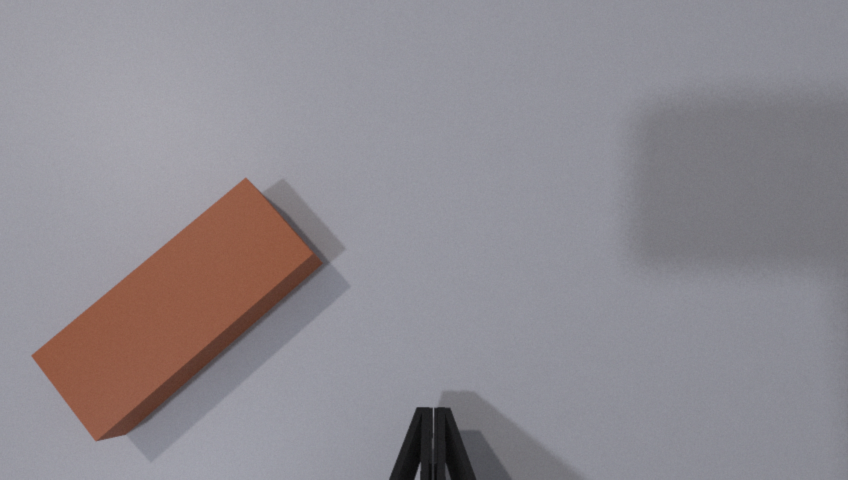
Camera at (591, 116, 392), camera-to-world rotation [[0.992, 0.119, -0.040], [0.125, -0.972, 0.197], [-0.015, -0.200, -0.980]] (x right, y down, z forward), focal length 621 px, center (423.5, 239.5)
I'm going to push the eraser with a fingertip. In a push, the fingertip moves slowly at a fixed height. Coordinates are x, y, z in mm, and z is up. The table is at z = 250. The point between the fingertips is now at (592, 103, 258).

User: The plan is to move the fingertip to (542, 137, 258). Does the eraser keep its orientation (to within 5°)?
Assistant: No.
